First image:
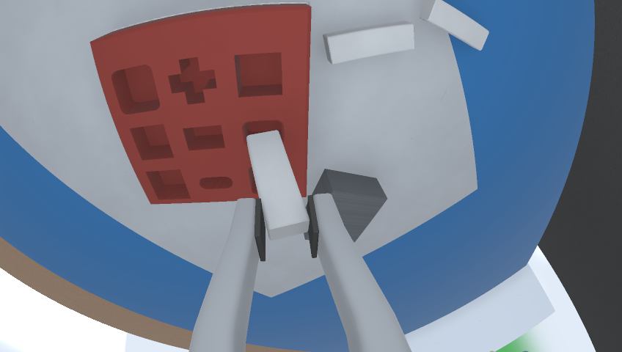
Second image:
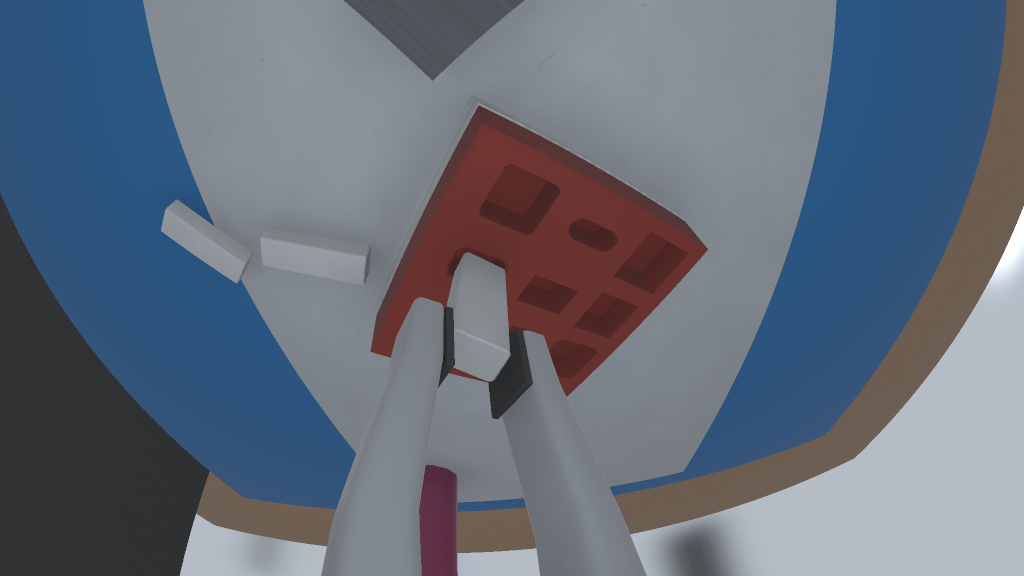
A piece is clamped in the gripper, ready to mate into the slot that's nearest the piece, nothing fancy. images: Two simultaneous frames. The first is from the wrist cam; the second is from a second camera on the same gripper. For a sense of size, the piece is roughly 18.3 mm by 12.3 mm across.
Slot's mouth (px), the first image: [263, 134]
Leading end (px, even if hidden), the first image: [263, 140]
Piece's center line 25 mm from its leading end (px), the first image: [272, 173]
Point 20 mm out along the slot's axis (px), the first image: [262, 154]
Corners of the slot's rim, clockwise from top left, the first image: [243, 123], [281, 121], [282, 144], [246, 146]
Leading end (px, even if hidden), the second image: [479, 272]
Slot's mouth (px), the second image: [476, 270]
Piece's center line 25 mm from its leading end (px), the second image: [477, 301]
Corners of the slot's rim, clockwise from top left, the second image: [461, 246], [508, 264], [491, 291], [445, 275]
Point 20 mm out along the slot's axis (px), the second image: [479, 303]
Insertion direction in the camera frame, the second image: [-0.12, -0.64, 0.76]
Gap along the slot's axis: 0.0036 m
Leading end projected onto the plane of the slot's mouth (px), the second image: [478, 267]
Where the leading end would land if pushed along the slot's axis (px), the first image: [263, 136]
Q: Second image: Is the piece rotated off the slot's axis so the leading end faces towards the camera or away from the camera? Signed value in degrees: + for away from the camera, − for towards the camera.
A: 15
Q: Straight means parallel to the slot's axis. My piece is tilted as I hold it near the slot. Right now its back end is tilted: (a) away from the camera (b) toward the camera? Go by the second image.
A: b
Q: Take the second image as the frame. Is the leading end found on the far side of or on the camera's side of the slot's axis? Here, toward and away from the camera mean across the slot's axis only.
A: Camera's side
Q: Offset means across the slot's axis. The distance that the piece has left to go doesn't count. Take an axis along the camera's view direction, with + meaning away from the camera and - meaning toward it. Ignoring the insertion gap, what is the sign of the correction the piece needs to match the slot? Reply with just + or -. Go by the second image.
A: +
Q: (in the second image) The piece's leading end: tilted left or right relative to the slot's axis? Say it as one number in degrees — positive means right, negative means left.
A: 4
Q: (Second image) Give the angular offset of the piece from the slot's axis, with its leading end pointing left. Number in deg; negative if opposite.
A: -4
